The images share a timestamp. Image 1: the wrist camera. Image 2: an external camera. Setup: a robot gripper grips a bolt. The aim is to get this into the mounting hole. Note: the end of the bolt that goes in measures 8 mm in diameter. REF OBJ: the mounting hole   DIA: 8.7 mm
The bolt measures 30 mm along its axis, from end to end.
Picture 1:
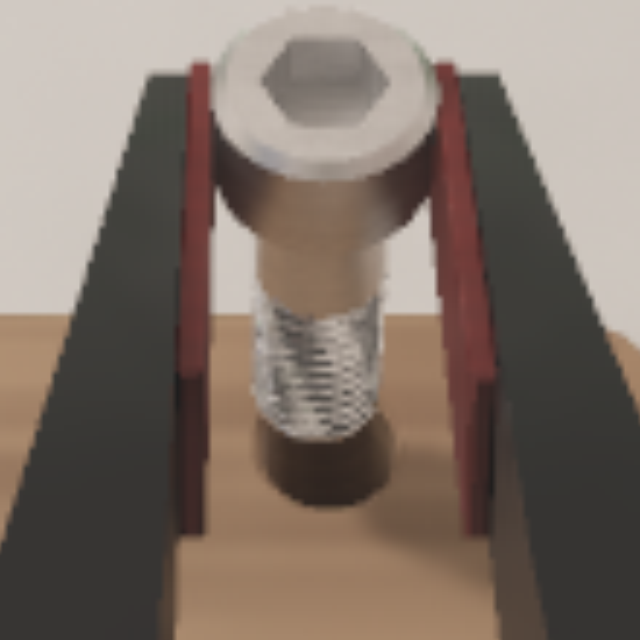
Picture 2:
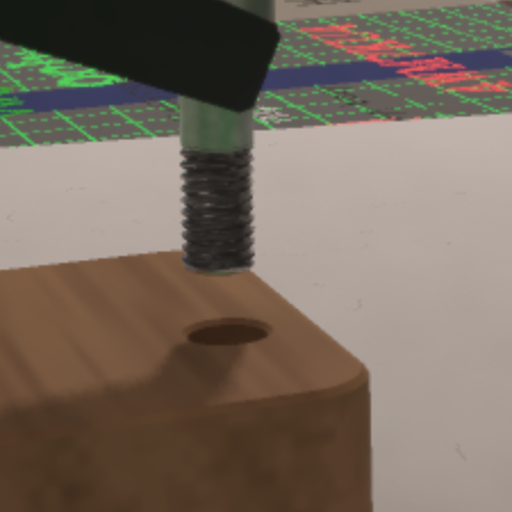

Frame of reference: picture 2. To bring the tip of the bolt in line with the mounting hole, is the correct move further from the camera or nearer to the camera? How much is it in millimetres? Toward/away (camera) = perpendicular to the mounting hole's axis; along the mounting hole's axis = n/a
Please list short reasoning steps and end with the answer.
Picture 2: tip at [218, 266], mounting hole at [227, 331]
Picture 1: tip at [316, 390], mounting hole at [329, 444]
Let g be the gap along the axis, d the offset away from picture 2's camera, and s the offset to the right in picture 2
s ≈ -0.6 mm
In picture 2 it looks 7.0 mm out along the axis: 0.95 g + 0.3 d = 7.0
In picture 1 it looks -0.8 mm across the axis (right is positive): -0.96 d + 0.26 s = -0.8
Solving: g = 7.2 mm, d = 0.7 mm
So: Nearer, 0.7 mm
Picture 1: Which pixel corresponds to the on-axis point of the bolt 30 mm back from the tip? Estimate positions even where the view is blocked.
[324, 84]
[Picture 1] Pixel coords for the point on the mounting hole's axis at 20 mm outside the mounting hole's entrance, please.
[329, 266]
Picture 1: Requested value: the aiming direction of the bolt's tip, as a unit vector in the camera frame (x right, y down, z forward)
[0.02, 0.67, 0.74]
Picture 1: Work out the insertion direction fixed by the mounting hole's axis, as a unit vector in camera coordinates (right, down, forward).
[0.04, 0.65, 0.76]
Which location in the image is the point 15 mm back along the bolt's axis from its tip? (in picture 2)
[216, 127]
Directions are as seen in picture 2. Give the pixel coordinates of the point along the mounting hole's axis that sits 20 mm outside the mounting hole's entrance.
[219, 148]
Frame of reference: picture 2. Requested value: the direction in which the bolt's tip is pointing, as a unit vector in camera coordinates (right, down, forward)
[0.00, 0.96, 0.29]
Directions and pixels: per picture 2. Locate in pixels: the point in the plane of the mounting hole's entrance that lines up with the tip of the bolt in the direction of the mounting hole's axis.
[221, 329]
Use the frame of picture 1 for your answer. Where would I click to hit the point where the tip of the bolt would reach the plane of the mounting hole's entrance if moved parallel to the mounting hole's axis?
[316, 450]
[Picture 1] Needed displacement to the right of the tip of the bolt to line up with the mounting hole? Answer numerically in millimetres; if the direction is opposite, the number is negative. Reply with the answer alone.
0.8
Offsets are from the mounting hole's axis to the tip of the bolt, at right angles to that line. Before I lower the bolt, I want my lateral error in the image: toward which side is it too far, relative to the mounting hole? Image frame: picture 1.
The left.
